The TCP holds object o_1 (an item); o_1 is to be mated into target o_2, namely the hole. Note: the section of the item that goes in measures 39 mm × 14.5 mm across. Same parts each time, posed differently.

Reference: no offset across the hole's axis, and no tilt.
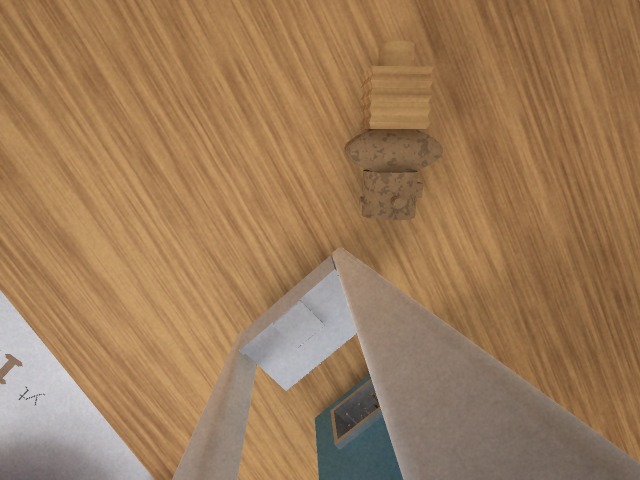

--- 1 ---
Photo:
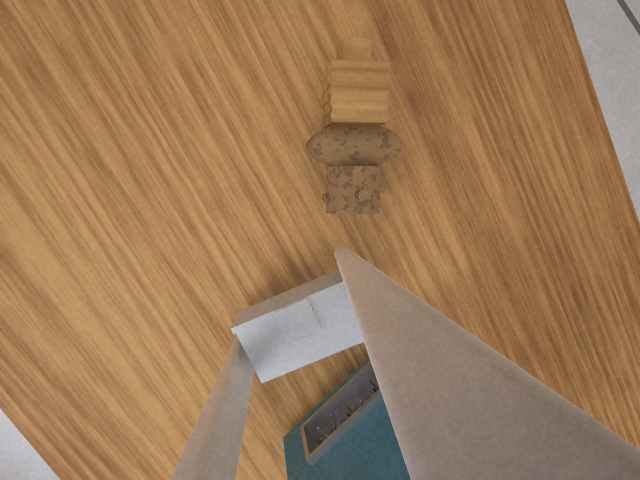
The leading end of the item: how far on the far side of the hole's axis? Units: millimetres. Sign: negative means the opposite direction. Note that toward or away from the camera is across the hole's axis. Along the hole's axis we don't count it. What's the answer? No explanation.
4.8
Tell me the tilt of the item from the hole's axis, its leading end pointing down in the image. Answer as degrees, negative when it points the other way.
18
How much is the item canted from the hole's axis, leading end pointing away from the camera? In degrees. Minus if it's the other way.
3
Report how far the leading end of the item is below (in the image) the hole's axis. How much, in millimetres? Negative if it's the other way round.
-4.1
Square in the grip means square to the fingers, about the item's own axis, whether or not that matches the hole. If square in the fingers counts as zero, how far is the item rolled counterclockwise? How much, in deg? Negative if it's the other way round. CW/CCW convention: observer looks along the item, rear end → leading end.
1
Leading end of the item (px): (316, 350)
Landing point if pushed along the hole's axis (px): (351, 385)
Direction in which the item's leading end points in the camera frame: [0.40, 0.90, 0.19]
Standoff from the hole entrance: 18.4 mm
